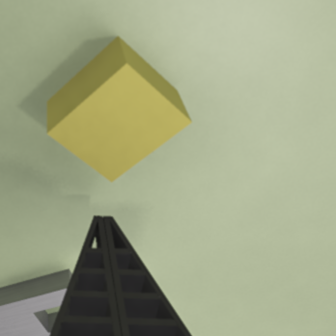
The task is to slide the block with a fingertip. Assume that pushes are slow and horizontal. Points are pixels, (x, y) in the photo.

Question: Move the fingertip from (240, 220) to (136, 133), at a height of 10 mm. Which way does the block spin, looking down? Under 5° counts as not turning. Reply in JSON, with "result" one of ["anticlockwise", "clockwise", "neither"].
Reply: {"result": "neither"}
